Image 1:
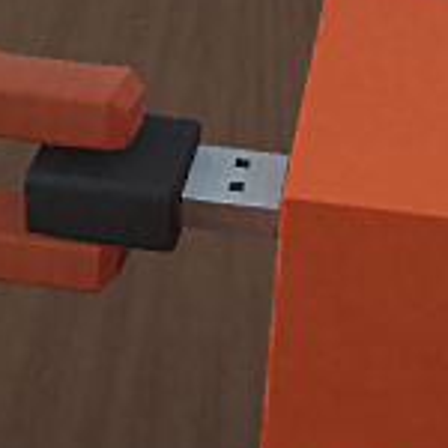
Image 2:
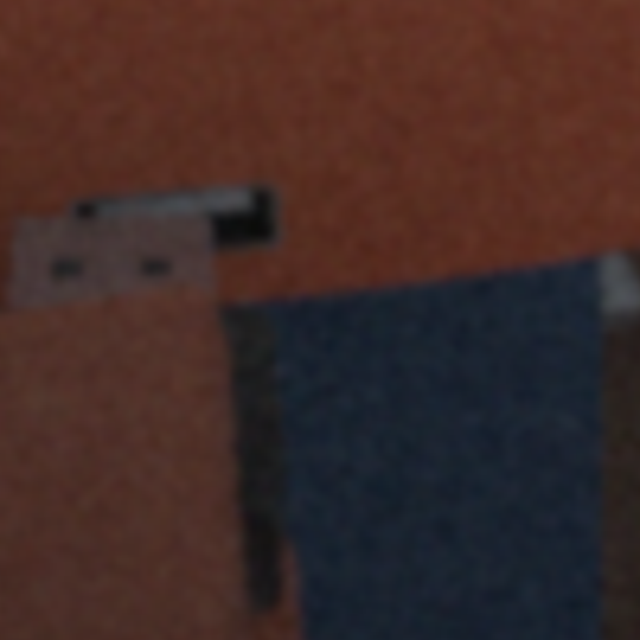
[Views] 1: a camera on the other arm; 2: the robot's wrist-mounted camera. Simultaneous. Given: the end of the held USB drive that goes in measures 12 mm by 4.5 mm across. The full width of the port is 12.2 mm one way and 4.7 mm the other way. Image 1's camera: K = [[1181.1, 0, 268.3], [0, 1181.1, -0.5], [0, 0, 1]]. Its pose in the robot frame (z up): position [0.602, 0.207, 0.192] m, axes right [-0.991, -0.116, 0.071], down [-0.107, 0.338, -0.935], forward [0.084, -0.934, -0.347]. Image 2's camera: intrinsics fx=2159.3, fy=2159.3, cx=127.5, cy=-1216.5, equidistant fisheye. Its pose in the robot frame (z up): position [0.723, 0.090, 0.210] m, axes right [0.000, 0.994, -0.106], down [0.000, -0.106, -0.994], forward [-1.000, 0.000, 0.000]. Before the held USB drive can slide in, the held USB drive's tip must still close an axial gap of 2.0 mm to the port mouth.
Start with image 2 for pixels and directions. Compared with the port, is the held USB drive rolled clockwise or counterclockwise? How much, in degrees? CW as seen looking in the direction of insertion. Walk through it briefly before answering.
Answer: Across its tip, its midline runs from (17, 241) to (210, 237)
Matched to the port, that would run from (17, 246) to (209, 232)
So it's rolled about 4° clockwise
Answer: Clockwise, 4 degrees
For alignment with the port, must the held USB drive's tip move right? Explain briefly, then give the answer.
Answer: Tip at (113, 240), port at (176, 224)
Gap along the axis ≈ 2.0 mm
Pushed straight in, it lands at (113, 222)
Its miss has a component of 62.8 px left
Scale that way ≈ 15.88 px/mm
Offset = 62.8 / 15.88 = 4.0 mm
Answer: Yes
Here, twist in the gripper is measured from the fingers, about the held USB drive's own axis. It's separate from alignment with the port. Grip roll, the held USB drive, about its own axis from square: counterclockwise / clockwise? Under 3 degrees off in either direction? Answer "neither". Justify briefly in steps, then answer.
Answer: Across its tip, its midline runs from (17, 241) to (210, 237)
Square in the fingers, that would run from (20, 255) to (207, 224)
So it's rolled about 11° clockwise
Answer: Clockwise
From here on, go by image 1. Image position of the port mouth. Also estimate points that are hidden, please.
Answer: (297, 218)
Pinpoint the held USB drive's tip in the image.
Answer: (284, 196)
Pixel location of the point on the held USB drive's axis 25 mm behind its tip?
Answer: (85, 171)
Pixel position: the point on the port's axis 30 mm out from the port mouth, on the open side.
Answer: (52, 188)
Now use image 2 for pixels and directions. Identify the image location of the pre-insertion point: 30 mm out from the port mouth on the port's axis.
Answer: (187, 547)
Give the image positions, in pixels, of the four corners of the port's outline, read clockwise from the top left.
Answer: (76, 204), (270, 187), (275, 241), (84, 258)
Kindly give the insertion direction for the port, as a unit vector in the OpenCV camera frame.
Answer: [0.00, 0.00, 1.00]
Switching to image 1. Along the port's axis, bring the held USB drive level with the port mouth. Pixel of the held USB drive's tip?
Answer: (300, 197)
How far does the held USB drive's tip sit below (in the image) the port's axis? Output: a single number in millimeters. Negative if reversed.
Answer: -2.5
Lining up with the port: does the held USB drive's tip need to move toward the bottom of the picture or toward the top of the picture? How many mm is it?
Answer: Down, 2.5 mm
